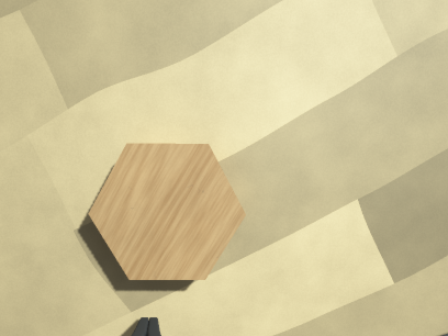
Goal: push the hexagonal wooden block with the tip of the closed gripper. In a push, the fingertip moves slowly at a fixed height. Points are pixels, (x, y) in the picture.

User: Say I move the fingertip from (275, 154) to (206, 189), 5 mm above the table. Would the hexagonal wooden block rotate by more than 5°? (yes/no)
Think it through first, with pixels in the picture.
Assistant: In the picture, it goes mostly left.
The center of mass is at (167, 213).
The push's line passes through the center of mass.
Pushing left, through the center of mass, slides it with almost no turn.
Answer: no
